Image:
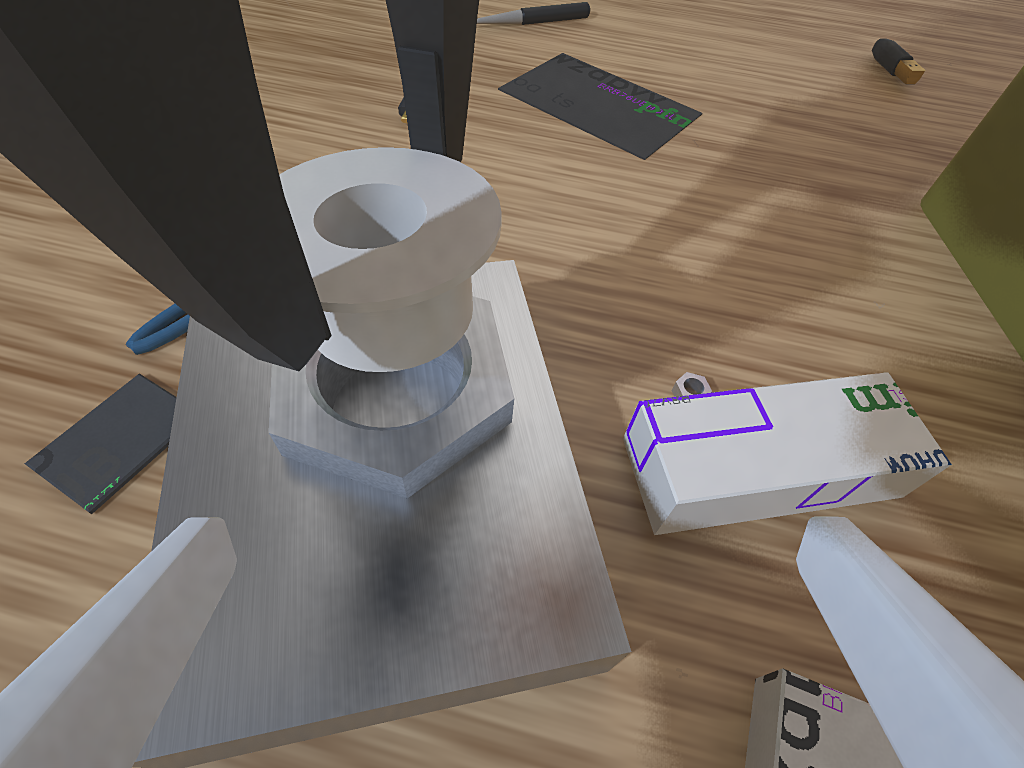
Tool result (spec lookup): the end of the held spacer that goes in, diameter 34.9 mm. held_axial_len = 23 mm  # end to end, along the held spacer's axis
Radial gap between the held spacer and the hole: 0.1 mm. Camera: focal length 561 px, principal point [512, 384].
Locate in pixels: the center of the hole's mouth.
[390, 360]

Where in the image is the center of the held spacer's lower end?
[390, 309]

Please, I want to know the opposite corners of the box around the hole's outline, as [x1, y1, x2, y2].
[315, 306, 463, 422]

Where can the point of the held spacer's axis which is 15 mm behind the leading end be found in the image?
[378, 251]

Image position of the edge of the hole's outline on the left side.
[314, 373]

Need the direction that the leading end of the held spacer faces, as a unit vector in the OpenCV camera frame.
[-0.01, 0.63, 0.78]

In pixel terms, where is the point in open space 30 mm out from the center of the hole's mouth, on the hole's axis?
[371, 266]

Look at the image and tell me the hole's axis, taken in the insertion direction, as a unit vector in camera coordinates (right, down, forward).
[-0.06, 0.58, 0.81]

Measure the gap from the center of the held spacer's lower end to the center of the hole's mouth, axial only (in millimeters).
19

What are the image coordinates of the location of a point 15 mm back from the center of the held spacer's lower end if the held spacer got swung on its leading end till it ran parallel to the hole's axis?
[381, 255]

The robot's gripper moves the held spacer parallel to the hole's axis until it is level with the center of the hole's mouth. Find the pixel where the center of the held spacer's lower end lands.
[400, 363]

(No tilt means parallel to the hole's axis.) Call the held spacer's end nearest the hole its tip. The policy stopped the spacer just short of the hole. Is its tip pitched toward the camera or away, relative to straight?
Its tip is pitched toward the camera.

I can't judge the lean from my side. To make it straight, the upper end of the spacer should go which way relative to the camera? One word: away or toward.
toward

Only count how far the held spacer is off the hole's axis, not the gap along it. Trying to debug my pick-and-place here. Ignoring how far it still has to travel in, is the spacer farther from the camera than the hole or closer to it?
Closer

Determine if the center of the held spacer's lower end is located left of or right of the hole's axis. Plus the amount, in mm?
2 mm right

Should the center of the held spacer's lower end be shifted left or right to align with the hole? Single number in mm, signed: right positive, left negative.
-2

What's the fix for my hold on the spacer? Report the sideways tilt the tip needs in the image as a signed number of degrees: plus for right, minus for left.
-2°

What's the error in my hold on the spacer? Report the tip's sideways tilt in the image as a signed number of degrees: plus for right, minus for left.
2°
